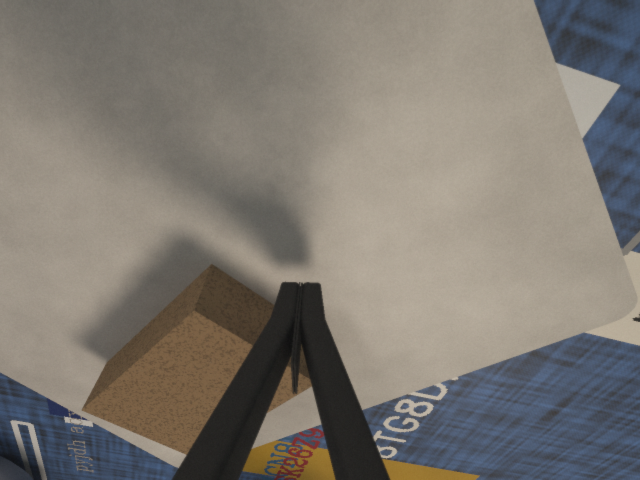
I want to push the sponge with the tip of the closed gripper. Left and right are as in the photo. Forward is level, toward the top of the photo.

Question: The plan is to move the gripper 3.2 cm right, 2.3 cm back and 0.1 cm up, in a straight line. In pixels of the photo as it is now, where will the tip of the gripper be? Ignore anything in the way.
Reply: (378, 341)

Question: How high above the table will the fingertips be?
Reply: 1.6 cm

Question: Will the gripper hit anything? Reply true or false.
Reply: false
